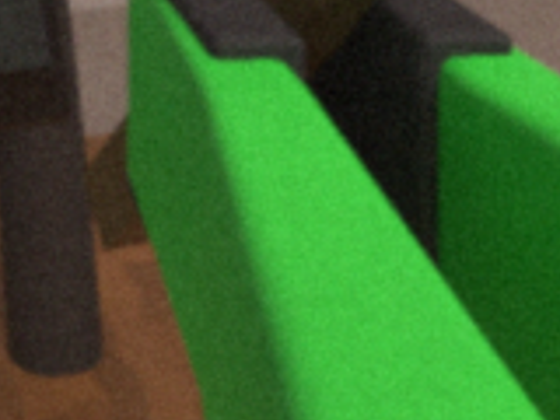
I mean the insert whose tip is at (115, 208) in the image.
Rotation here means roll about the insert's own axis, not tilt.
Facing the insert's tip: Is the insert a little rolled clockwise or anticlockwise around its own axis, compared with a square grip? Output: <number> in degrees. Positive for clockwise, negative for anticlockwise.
10

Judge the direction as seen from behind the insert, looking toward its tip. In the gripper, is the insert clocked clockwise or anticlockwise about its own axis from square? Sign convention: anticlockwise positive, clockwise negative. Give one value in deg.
10

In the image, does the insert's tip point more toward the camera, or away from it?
Away
